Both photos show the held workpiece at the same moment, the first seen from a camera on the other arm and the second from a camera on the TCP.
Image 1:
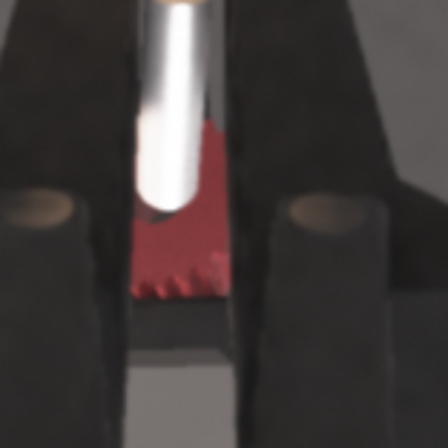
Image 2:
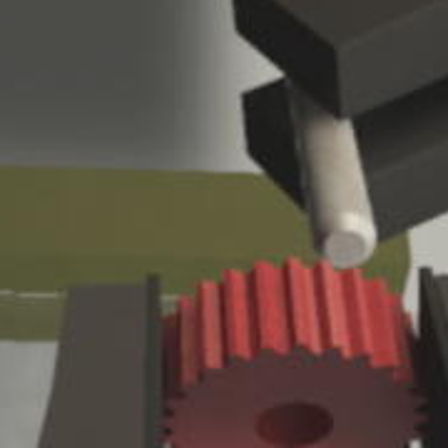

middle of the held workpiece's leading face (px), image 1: [156, 197]
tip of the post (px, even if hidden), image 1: [166, 188]
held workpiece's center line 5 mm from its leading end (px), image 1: [168, 221]
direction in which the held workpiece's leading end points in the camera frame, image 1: [-0.29, -0.65, -0.71]
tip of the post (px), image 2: [345, 247]
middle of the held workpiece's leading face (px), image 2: [285, 339]
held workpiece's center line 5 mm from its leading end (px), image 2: [291, 397]
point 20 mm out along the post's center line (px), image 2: [378, 417]
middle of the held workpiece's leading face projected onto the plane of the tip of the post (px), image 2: [274, 246]
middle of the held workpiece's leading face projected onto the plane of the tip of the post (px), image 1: [159, 134]
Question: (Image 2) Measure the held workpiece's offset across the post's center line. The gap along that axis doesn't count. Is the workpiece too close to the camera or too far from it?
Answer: Too close
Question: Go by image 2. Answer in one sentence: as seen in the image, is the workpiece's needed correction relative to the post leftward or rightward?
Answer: Its needed correction is rightward.
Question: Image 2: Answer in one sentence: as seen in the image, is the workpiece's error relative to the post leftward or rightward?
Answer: Its error is leftward.
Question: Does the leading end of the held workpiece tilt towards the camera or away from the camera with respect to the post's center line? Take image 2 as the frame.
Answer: towards
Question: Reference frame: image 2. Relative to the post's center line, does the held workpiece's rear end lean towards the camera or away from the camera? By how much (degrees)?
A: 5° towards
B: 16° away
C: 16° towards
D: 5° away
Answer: B
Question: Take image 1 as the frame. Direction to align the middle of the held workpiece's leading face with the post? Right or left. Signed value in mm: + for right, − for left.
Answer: 1.0
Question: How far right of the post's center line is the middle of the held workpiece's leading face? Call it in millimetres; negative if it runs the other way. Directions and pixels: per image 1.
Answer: -1.0
